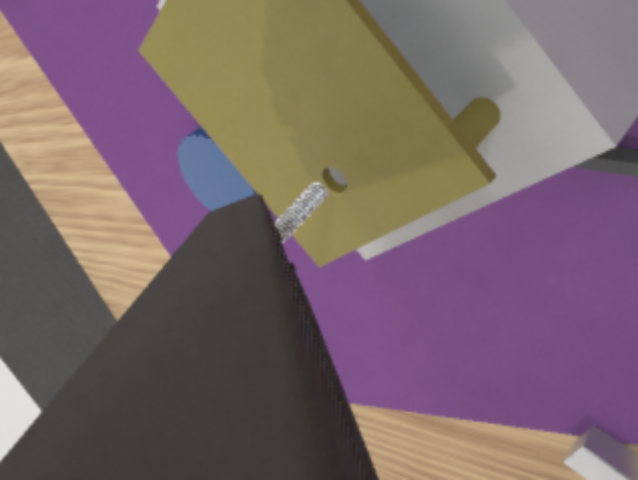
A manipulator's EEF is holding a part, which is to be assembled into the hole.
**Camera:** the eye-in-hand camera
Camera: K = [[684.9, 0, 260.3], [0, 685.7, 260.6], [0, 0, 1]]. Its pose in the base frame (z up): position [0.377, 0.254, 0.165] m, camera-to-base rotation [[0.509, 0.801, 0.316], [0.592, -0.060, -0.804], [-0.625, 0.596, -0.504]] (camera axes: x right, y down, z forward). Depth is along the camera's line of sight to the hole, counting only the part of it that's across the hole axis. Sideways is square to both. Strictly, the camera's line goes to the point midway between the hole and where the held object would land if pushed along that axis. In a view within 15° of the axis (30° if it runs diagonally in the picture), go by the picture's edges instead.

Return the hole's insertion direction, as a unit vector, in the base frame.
[0.00, 0.00, -1.00]
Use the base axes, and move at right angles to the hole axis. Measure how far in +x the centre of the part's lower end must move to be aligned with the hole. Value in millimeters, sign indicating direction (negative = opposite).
0
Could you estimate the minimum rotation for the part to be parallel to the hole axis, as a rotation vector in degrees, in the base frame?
[-1, -3, 0]
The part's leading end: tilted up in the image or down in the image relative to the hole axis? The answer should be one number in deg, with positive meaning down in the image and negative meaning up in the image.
-2
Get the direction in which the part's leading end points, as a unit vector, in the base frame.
[-0.05, 0.01, -1.00]
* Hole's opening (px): (334, 179)
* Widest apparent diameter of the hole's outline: 30 px
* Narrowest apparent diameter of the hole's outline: 19 px
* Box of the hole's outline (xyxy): [322, 167, 346, 192]
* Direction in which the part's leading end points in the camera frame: [0.60, -0.64, 0.48]
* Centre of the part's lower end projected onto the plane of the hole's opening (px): (332, 178)
